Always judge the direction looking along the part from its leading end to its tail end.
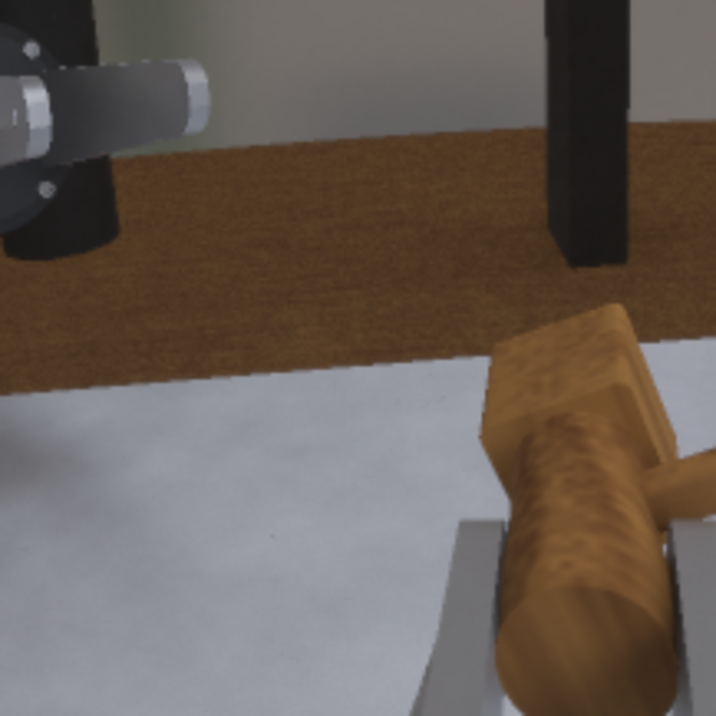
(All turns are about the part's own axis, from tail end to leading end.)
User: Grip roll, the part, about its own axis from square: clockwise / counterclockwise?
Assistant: clockwise
